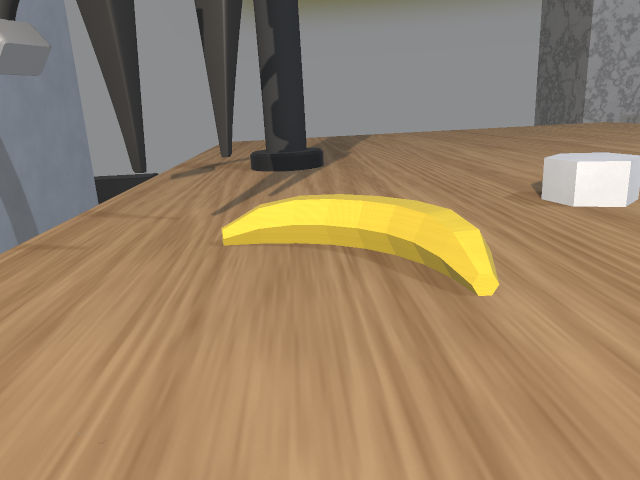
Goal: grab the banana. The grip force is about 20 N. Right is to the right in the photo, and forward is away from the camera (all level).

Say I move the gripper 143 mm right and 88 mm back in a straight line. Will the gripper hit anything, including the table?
No
